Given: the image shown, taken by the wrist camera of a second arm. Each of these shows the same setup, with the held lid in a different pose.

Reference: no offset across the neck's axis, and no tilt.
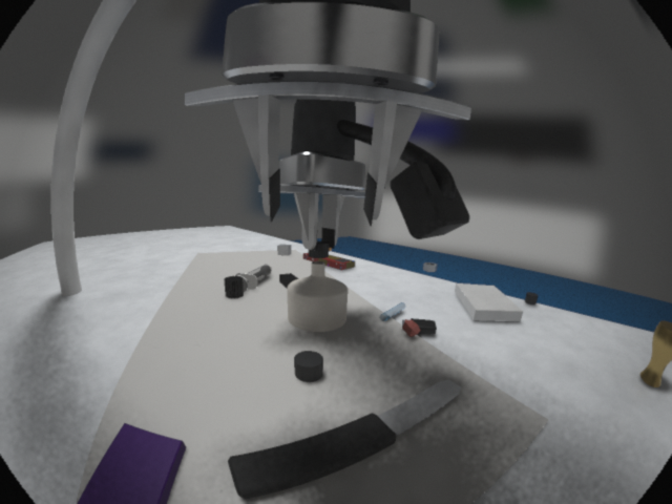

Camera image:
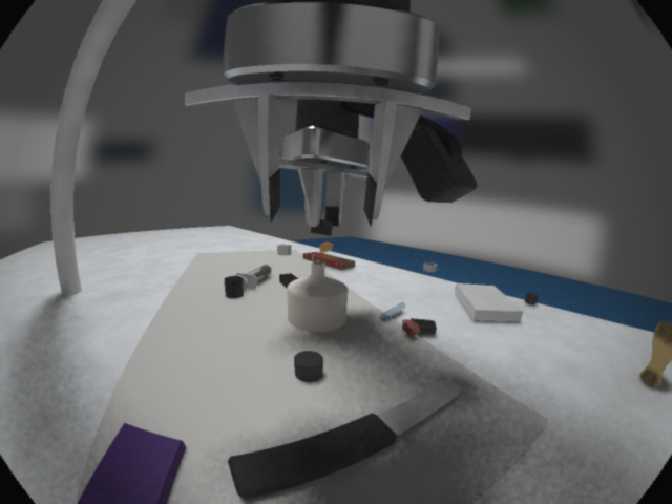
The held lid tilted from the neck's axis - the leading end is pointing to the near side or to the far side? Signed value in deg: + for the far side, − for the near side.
-6
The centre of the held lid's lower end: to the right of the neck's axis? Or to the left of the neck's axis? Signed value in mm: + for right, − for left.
1.6
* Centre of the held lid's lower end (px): x=320, y=234
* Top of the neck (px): x=318, y=262
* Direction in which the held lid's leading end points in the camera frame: [-0.17, 0.98, 0.07]

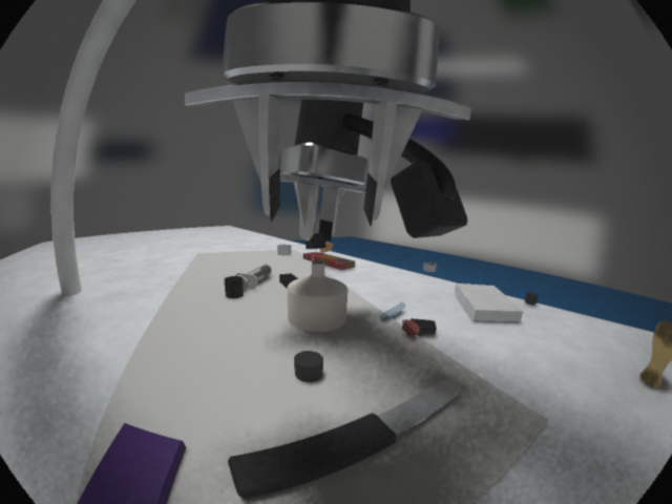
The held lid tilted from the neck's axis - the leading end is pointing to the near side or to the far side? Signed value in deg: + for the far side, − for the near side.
-3
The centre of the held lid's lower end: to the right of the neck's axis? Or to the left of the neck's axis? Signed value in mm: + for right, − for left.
-2.6
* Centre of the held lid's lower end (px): x=315, y=247
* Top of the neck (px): x=318, y=262
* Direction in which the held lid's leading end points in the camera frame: [0.07, 0.99, 0.15]
